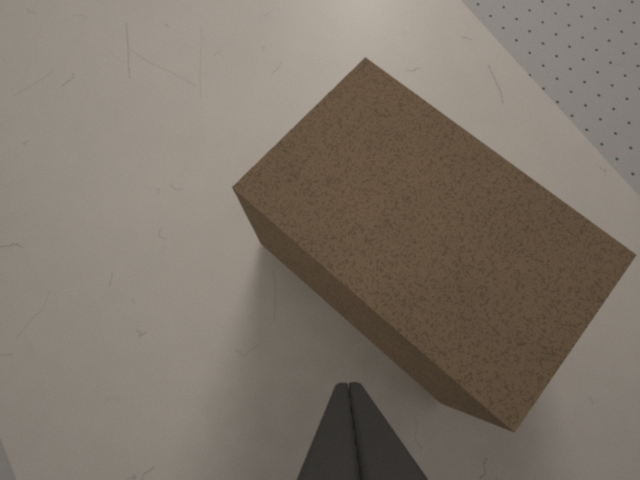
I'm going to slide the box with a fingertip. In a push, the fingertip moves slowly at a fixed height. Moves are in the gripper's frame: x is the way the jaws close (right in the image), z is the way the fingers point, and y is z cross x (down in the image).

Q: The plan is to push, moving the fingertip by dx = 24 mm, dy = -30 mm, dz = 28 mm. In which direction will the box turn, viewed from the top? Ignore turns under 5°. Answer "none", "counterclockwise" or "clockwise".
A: none
